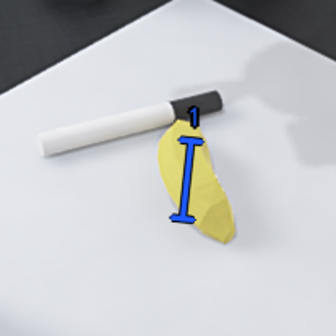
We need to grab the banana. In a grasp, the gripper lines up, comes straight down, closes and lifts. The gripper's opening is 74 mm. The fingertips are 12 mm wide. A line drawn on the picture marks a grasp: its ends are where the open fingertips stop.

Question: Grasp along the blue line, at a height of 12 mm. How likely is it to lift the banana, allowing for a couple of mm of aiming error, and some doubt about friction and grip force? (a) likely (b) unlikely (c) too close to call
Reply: b
